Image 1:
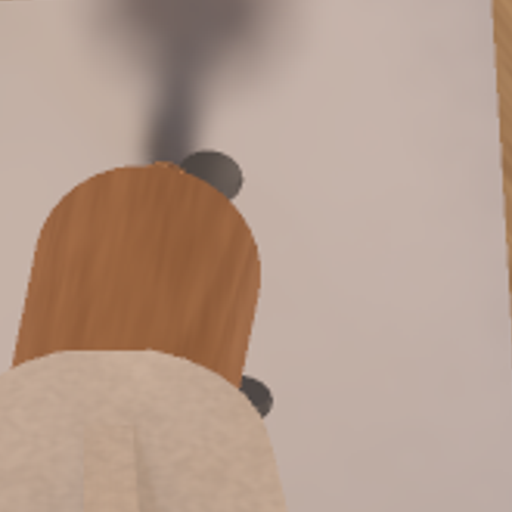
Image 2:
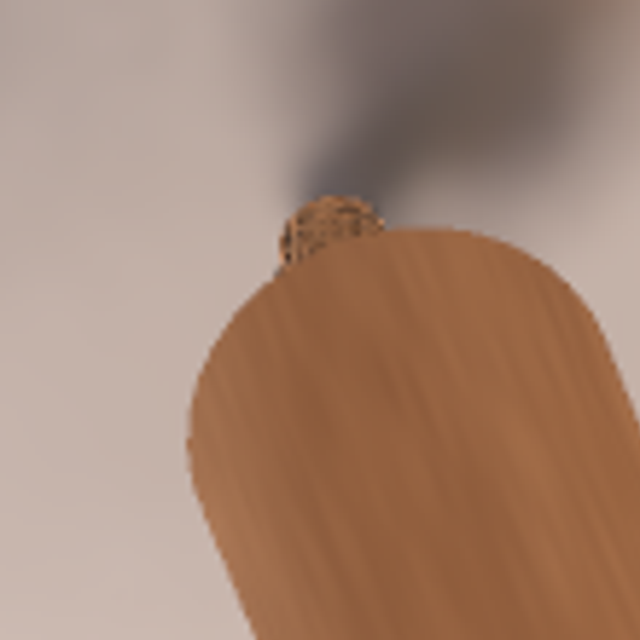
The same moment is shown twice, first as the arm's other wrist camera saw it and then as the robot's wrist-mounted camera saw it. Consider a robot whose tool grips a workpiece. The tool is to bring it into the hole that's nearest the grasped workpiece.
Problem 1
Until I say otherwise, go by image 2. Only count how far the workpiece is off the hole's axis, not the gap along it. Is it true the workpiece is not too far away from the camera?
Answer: Yes

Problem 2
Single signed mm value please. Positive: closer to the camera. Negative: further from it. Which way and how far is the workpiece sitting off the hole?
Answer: 4.5

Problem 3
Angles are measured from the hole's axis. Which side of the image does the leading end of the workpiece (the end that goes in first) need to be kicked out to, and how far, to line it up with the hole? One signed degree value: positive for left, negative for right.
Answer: -13°

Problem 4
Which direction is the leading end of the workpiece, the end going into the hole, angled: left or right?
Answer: left

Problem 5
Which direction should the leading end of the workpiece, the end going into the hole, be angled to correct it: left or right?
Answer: right
